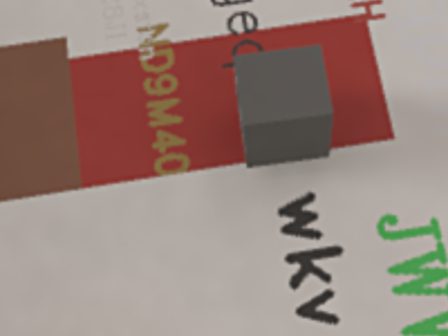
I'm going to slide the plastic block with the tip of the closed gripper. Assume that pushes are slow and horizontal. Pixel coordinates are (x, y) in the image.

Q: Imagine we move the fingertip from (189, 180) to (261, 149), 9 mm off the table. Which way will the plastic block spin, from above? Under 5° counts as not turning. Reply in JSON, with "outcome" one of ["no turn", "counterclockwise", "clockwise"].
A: {"outcome": "counterclockwise"}
